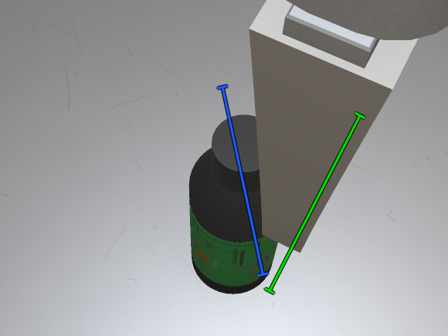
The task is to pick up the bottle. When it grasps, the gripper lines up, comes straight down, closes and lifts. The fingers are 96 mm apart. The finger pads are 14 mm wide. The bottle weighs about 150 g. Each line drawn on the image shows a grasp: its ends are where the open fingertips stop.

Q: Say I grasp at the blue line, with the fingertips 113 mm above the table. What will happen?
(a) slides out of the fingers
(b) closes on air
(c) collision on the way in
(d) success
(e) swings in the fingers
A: d
